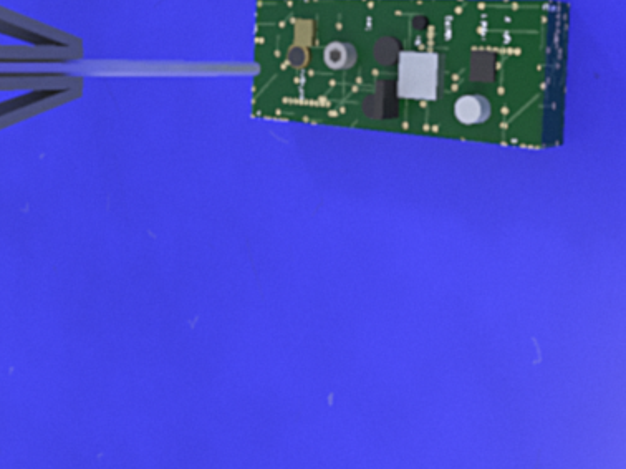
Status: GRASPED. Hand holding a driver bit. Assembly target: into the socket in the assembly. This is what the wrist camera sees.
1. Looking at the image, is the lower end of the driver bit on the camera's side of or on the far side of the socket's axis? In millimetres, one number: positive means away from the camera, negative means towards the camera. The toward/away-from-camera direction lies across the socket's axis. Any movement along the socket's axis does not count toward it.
10.1
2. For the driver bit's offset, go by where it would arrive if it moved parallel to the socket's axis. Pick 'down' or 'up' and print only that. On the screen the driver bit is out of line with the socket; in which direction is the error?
down
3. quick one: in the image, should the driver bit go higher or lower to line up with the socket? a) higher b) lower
a
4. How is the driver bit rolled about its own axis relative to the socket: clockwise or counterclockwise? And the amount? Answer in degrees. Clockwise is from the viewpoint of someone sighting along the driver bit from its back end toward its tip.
Hard to tell from this view: somewhere between 22° clockwise and 13° counterclockwise. A closer look or another angle would help.
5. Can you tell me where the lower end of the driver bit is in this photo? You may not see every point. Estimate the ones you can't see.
[255, 68]
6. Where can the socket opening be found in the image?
[335, 55]
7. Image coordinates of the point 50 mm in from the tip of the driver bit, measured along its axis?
[99, 68]
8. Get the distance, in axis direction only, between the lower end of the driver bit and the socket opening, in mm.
19.4 mm
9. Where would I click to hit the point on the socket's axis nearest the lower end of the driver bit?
[290, 54]
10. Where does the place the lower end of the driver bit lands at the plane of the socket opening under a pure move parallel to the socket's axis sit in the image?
[301, 69]
